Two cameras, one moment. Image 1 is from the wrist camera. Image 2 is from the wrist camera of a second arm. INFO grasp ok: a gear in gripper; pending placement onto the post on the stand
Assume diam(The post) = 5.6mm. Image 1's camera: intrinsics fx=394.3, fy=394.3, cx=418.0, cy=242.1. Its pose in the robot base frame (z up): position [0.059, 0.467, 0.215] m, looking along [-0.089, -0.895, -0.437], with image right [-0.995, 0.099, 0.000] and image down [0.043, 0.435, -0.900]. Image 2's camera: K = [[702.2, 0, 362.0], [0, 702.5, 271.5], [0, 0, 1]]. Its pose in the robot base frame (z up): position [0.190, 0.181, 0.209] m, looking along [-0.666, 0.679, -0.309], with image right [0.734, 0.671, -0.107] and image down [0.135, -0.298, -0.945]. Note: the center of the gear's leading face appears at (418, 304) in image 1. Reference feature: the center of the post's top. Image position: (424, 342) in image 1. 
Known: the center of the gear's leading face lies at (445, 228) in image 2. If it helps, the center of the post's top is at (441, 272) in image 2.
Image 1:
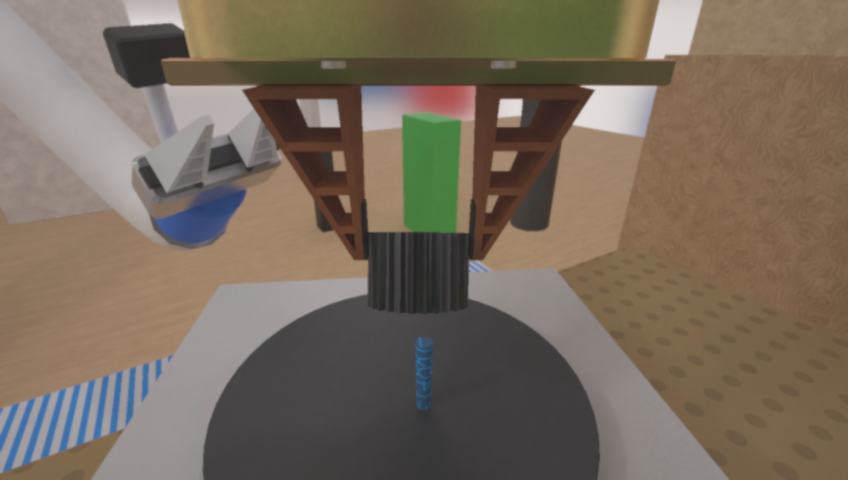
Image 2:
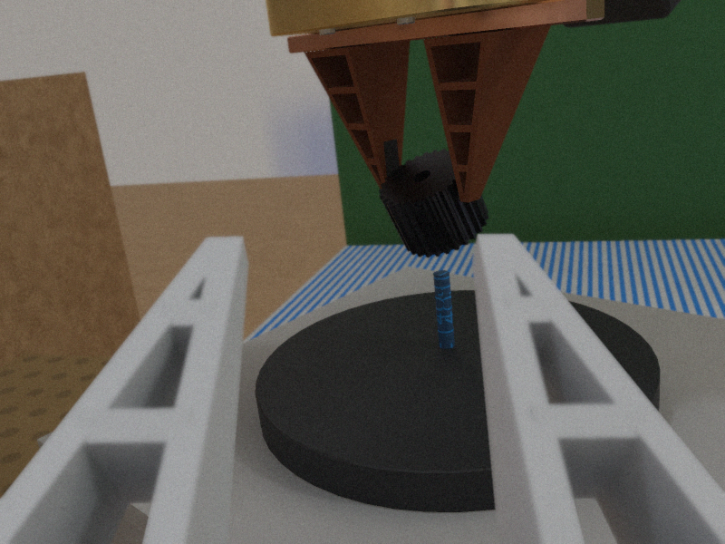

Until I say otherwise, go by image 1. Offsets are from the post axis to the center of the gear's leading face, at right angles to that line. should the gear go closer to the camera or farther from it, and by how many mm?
farther from the camera, 1.8 mm
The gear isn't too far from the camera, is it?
No, it isn't.
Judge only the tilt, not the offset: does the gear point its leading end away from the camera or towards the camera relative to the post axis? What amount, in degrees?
towards, 25°
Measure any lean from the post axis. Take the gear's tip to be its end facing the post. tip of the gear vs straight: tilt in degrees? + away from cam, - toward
-25°
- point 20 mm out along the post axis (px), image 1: (424, 290)
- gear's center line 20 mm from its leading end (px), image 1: (418, 239)
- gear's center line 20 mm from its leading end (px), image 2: (424, 181)
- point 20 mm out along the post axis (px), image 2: (437, 217)
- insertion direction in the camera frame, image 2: [0.11, 0.95, 0.31]
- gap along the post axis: 16.1 mm
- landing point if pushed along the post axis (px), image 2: (449, 272)
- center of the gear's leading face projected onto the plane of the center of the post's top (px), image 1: (418, 345)
